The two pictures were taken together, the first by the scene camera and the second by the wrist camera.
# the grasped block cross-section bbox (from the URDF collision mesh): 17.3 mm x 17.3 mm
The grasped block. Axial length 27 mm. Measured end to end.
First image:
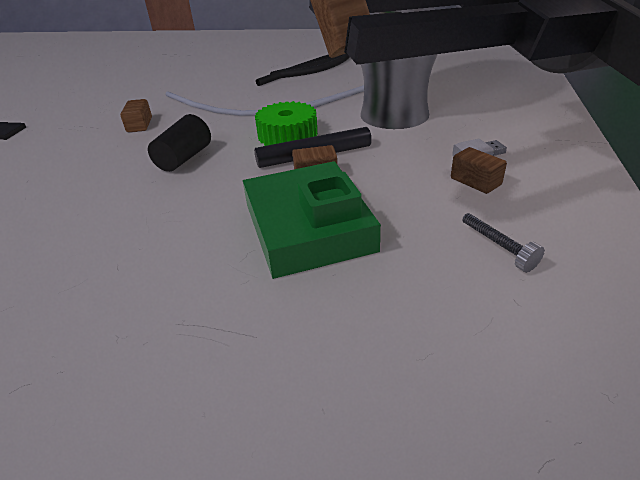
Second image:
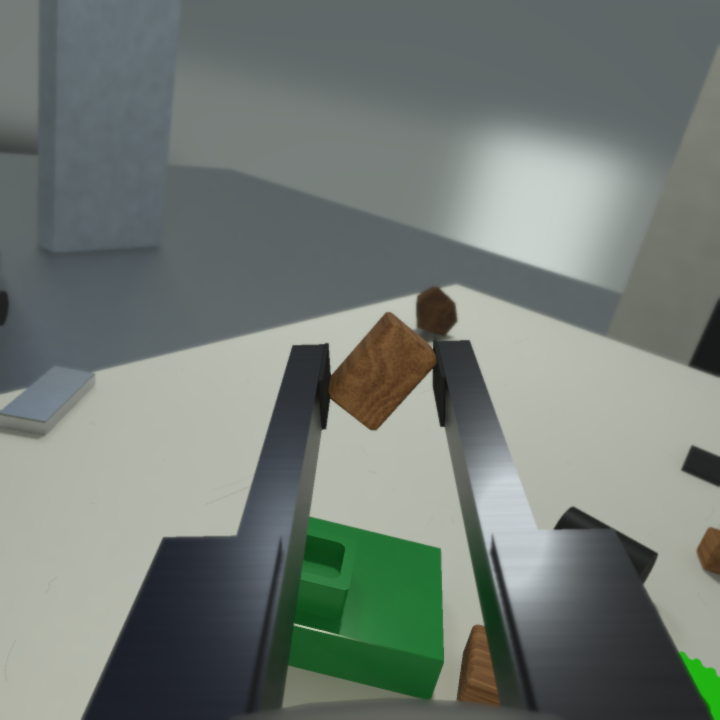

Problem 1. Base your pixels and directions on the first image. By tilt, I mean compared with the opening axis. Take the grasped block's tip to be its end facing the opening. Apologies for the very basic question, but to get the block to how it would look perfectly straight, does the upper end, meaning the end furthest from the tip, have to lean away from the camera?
No
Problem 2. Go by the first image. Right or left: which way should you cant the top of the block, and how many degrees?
Right, 18 degrees
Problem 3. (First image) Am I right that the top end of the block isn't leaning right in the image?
Yes
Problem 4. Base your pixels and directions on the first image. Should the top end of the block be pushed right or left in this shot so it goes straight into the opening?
Right.
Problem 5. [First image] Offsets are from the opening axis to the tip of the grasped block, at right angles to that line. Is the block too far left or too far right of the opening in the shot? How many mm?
Right, 13.1 mm
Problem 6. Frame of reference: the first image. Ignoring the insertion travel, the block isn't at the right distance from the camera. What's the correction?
Bring it closer to the camera.
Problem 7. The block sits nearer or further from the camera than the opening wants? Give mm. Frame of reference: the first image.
Further, 4.8 mm.
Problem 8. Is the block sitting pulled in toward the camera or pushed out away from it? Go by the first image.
Pushed out away from the camera, 4.8 mm.
